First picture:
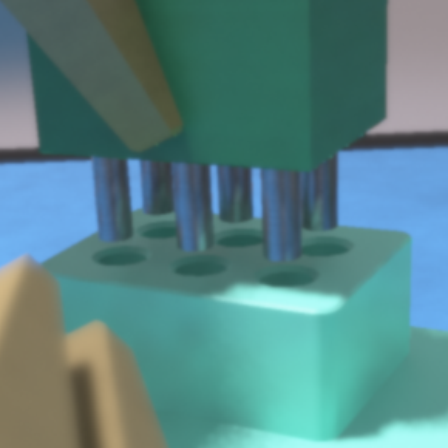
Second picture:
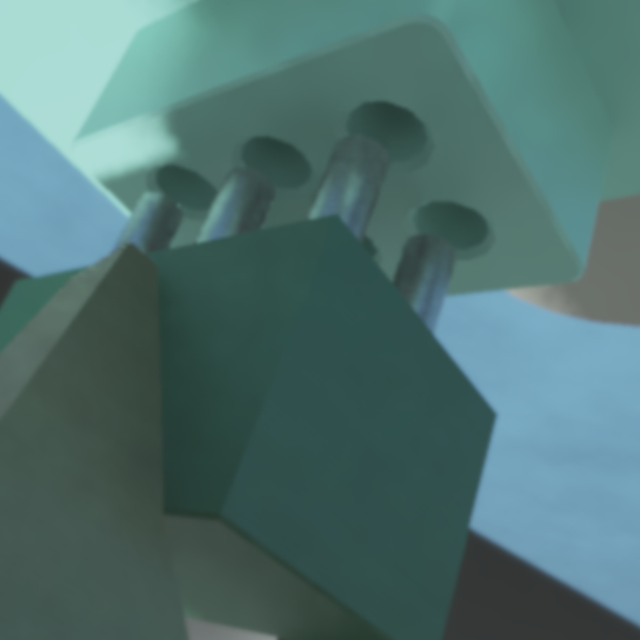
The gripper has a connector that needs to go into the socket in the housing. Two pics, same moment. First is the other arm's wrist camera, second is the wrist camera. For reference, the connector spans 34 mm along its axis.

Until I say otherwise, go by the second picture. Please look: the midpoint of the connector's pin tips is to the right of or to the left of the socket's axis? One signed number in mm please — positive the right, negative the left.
-1.2

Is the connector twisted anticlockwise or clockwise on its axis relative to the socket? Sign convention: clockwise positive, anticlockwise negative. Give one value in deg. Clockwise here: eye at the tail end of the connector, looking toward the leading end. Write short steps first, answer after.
Across its leading end, its midline runs from (240, 173) to (331, 278)
Matched to the socket, that would run from (240, 173) to (331, 278)
So it's rolled about 0°
Answer: 0
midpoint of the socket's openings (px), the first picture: (220, 251)
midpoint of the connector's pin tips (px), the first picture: (216, 230)
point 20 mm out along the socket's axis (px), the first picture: (214, 103)
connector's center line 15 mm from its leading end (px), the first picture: (211, 119)
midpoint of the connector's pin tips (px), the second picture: (288, 229)
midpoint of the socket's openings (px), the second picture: (309, 211)
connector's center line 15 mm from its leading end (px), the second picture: (232, 362)
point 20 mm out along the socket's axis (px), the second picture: (238, 388)
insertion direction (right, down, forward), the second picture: [0.34, -0.84, 0.42]
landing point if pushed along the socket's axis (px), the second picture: (299, 202)
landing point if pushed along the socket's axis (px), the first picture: (217, 254)
